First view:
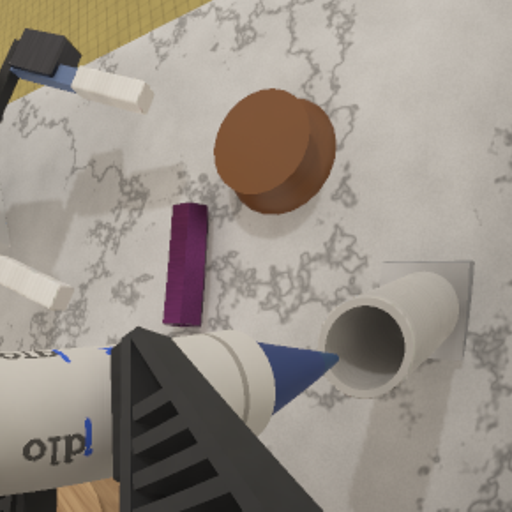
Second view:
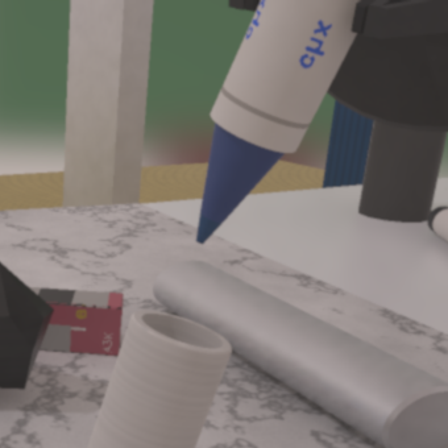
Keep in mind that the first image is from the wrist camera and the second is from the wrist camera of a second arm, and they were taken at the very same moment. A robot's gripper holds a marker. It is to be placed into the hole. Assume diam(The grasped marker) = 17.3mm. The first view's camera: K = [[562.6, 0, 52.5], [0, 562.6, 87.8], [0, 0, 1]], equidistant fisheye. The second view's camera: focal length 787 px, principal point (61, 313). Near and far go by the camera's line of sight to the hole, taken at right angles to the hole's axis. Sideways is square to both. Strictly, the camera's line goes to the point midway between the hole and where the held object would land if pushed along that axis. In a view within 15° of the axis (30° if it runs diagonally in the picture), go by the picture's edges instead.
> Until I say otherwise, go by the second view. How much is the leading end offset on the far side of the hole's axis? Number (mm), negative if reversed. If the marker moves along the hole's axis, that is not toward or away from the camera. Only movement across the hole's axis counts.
0.2
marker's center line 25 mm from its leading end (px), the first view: (229, 387)
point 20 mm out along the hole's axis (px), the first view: (324, 372)
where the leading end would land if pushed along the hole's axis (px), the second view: (170, 325)
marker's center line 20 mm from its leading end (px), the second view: (242, 152)
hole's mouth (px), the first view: (364, 348)
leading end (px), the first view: (334, 358)
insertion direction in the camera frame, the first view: [0.78, 0.17, 0.60]
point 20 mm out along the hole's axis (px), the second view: (214, 239)
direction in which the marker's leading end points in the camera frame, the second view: [-0.32, 0.80, 0.50]
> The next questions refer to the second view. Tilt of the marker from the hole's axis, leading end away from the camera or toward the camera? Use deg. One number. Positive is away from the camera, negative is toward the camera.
13
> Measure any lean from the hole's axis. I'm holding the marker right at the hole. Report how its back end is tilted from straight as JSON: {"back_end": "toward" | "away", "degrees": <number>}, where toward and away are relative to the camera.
{"back_end": "toward", "degrees": 13}
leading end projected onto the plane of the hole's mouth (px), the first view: (370, 337)
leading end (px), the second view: (199, 241)
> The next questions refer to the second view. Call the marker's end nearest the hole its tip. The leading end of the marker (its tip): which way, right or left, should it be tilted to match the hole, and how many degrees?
Right, 6°
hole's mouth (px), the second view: (182, 330)
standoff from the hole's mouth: 18.7 mm
